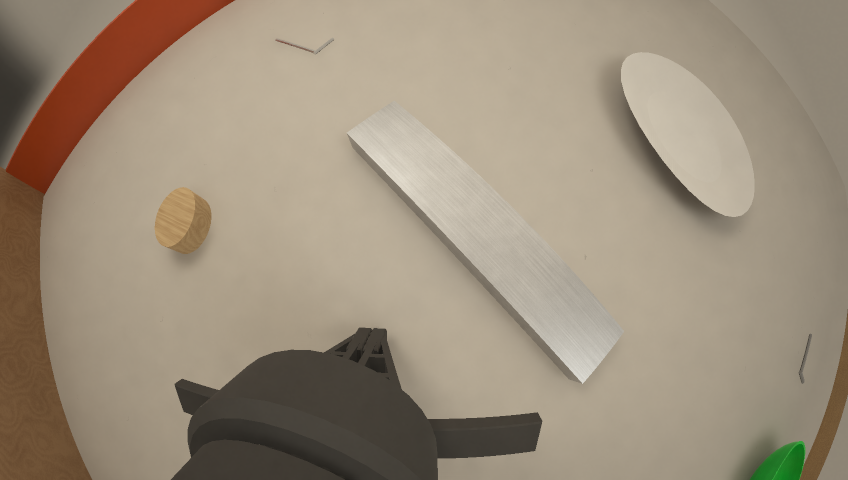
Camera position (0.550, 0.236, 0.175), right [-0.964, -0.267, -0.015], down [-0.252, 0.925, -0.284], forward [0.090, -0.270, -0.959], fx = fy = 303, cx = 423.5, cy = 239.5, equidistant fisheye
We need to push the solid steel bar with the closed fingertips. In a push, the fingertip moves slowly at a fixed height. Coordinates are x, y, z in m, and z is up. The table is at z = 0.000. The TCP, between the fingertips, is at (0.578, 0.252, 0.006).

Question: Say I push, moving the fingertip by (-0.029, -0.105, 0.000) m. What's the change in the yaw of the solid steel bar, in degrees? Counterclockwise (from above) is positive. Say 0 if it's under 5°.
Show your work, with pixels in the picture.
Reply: The push goes from (373, 340) to (468, 185).
In the picture, it goes mostly up.
The center of mass is at (482, 230).
The push's line passes left of the center of mass.
Pushing up, left of the center of mass, turns it clockwise.
Answer: -23

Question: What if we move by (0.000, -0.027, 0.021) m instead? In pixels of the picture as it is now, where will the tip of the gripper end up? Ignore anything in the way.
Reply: (380, 289)

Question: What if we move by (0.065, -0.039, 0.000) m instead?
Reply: (294, 245)

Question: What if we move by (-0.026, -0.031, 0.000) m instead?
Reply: (433, 300)

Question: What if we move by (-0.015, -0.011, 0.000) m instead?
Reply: (404, 329)

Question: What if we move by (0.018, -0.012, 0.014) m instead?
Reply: (342, 309)
